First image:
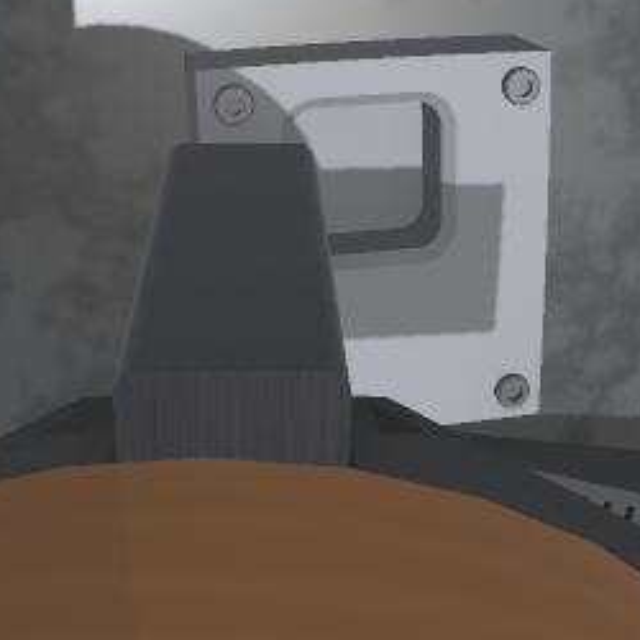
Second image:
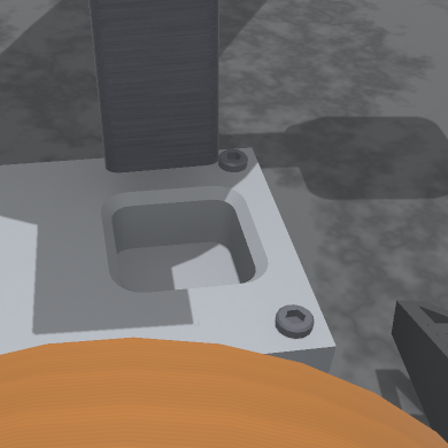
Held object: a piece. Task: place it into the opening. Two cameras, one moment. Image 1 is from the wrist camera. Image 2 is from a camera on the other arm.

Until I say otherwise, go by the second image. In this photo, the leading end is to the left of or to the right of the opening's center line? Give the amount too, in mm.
Left, 5.0 mm

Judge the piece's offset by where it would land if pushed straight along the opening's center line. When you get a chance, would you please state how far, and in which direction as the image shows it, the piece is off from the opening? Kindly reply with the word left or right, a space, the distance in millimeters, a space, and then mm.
left 5.0 mm
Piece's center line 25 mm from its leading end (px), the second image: (151, 19)

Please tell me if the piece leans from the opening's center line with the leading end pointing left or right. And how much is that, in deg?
Right, 4 deg
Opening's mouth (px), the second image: (181, 234)
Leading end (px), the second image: (158, 144)

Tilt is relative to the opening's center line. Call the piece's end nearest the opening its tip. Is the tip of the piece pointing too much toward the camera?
Yes

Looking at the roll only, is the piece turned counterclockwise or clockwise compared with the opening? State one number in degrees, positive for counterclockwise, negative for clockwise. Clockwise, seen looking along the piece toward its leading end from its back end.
-3

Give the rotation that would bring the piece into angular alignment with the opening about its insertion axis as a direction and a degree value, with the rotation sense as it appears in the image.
anticlockwise 3 deg
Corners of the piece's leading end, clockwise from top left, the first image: (167, 143), (315, 142), (312, 279), (170, 279)
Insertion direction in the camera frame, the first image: [-0.15, -0.39, 0.91]
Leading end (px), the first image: (241, 212)
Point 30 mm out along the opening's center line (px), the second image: (188, 90)

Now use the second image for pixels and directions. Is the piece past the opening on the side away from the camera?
Yes
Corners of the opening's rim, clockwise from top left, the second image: (109, 199), (231, 190), (261, 273), (122, 286)
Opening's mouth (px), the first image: (370, 182)
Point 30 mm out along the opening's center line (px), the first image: (423, 239)
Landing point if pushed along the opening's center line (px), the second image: (157, 168)
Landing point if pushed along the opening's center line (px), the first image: (236, 202)
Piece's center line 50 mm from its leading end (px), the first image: (236, 355)
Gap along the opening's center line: 5.8 mm
